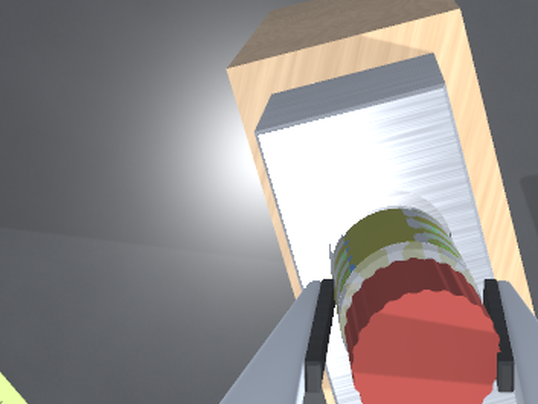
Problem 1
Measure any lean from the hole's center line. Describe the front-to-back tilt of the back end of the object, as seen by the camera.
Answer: Leaning toward the camera
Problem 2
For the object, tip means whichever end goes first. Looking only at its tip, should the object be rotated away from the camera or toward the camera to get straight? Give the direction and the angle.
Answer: Toward the camera, 2°
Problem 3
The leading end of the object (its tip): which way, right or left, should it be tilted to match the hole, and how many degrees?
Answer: Right, 6°
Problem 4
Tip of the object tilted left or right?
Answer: Left
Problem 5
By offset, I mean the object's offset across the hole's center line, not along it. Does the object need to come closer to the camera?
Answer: No.
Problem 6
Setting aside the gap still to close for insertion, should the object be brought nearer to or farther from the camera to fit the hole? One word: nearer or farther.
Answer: farther
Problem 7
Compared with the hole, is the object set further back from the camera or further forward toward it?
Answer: Further forward
